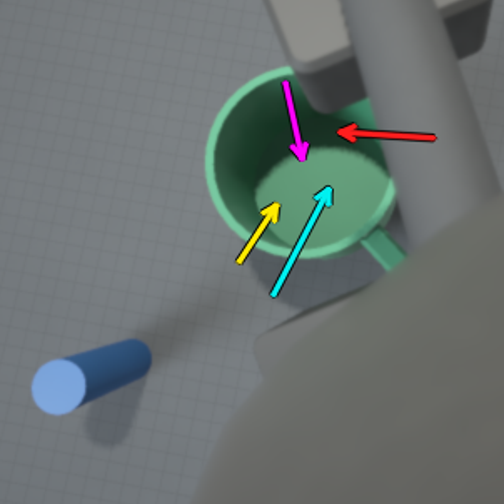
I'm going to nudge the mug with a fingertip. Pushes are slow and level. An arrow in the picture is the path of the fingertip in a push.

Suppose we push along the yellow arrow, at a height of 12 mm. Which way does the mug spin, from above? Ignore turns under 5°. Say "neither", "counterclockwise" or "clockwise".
clockwise

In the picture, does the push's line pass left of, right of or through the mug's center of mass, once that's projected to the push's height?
Left of it

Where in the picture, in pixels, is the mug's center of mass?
(324, 184)

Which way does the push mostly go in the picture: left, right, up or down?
up

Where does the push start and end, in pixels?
From (239, 261) to (276, 205)
